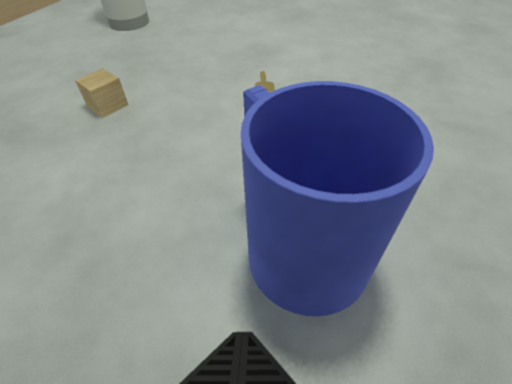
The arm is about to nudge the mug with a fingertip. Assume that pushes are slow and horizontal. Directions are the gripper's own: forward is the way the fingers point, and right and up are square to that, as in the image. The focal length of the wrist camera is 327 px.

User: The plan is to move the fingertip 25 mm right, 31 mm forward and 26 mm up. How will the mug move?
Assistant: It slides along with almost no turn.

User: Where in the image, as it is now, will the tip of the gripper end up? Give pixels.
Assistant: (285, 271)

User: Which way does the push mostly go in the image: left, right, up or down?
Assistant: up

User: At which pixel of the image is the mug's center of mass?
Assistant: (309, 207)

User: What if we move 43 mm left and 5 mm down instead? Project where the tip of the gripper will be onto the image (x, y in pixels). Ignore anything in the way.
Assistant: (161, 352)
